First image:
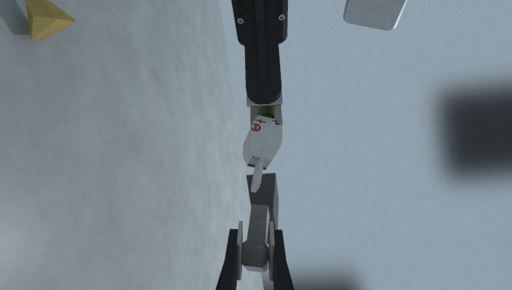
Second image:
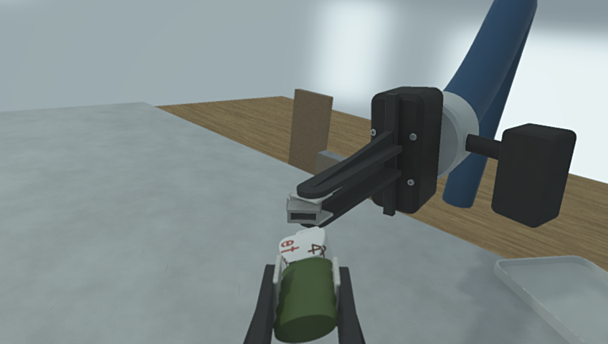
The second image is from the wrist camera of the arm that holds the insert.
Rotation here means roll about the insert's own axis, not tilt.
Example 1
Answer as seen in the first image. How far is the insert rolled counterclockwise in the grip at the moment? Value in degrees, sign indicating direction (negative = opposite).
-18
